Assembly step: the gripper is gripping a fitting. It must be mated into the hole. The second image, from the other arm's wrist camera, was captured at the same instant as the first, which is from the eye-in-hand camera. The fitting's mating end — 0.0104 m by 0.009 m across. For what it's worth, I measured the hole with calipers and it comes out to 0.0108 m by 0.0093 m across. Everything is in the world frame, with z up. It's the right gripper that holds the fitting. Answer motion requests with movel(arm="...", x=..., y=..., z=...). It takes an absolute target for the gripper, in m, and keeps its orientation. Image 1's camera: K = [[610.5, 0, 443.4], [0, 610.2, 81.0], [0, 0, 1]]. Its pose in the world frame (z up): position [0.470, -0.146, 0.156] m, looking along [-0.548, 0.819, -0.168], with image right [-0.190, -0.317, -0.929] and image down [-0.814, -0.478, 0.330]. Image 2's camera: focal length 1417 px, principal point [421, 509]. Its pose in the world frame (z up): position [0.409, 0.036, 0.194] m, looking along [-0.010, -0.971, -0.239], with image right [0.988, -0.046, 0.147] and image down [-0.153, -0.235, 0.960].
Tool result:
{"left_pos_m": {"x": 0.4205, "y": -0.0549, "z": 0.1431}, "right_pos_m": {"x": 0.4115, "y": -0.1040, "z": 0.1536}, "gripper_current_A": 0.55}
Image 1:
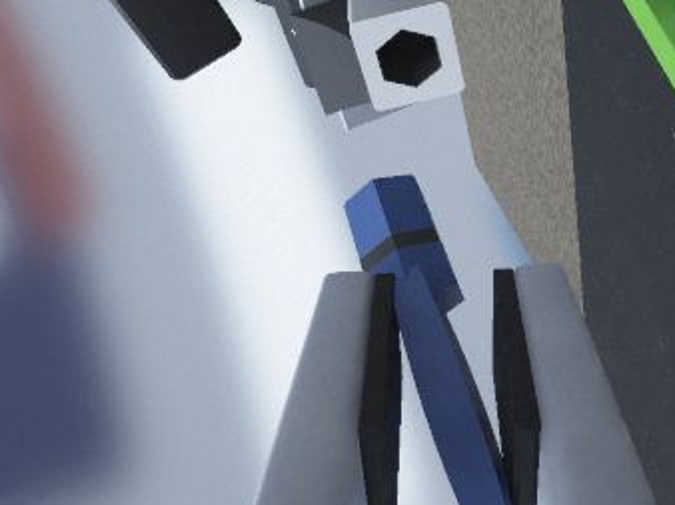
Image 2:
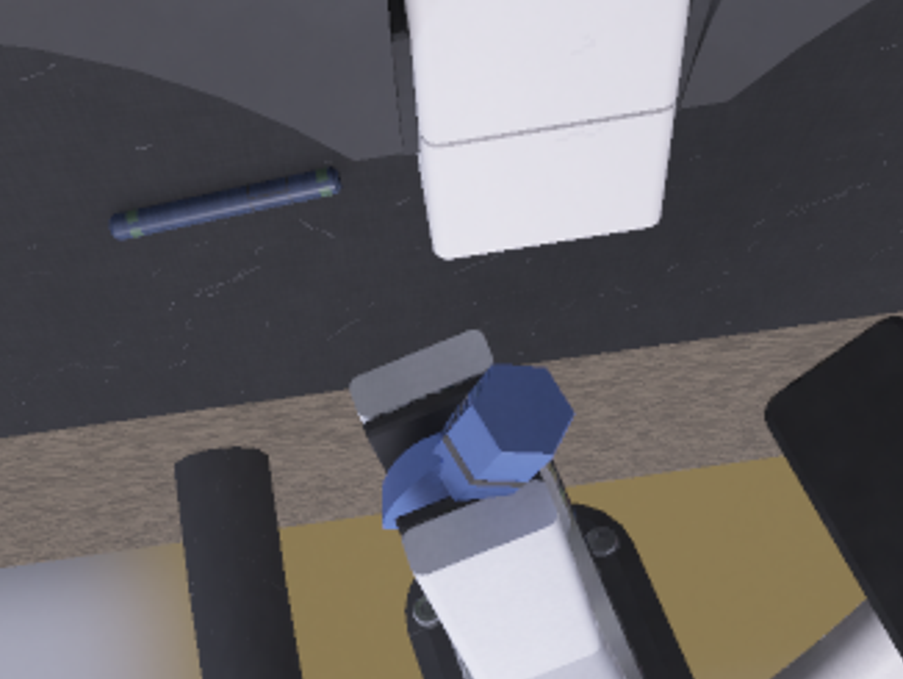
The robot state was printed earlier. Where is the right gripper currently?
{"x": 0.4115, "y": -0.1040, "z": 0.1536}
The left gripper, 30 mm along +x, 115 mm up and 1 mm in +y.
movel(arm="left", x=0.4505, y=-0.0539, z=0.2581)
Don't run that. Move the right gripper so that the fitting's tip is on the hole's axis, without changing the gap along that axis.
movel(arm="right", x=0.4133, y=-0.1052, z=0.1474)
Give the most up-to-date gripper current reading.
0.55 A
